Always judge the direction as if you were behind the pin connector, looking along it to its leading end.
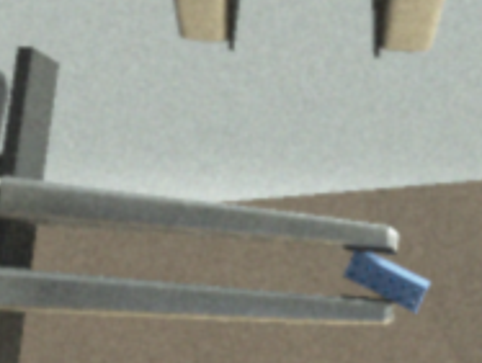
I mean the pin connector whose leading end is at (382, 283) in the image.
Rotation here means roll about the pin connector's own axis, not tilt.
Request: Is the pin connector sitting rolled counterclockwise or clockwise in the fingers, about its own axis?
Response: Counterclockwise
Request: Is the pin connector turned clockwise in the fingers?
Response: No
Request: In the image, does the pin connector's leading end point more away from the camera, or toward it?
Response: Toward
